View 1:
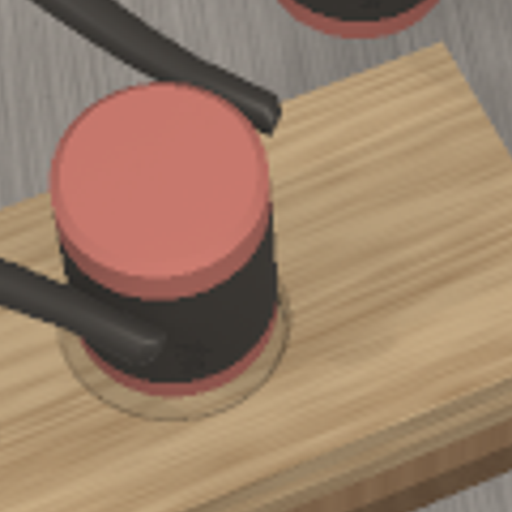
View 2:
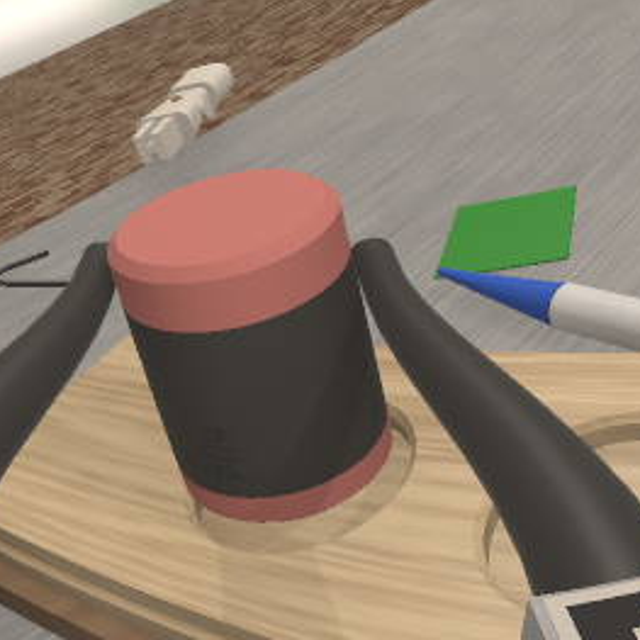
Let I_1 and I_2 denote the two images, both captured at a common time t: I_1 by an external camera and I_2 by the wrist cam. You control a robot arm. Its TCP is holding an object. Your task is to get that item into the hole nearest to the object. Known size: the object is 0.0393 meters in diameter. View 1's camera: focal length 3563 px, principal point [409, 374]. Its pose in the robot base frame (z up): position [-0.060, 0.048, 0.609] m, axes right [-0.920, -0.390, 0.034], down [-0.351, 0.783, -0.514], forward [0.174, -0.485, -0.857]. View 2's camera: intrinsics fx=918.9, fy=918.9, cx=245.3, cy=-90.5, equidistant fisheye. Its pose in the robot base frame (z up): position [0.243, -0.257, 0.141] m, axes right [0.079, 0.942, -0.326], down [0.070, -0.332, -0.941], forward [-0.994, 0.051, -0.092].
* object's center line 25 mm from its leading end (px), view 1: [168, 247]
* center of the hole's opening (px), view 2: [298, 467]
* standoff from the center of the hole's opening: 2.7 mm
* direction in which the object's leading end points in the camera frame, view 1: [0.00, 0.43, 0.90]
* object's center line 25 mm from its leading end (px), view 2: [258, 353]
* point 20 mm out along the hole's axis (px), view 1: [171, 262]
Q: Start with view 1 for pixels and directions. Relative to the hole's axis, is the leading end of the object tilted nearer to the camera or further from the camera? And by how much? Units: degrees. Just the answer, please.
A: further, 5.3°
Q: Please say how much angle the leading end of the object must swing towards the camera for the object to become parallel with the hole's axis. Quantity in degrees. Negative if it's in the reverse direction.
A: 5.3
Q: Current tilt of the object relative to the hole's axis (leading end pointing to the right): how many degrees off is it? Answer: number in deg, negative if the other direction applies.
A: 2.3
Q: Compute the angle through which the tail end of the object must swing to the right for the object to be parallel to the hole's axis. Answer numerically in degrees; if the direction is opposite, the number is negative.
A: 2.3
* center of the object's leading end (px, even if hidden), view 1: [176, 308]
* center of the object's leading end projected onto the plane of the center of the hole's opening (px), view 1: [176, 315]
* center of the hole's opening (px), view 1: [173, 318]
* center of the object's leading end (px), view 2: [289, 458]
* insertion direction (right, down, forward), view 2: [0.33, 0.94, 0.09]
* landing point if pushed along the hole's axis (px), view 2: [293, 468]
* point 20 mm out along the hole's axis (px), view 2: [263, 390]
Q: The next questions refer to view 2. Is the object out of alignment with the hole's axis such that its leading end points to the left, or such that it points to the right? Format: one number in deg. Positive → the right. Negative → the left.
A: -5.7
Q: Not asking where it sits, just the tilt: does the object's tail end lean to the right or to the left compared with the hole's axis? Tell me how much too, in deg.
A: right, 5.7°
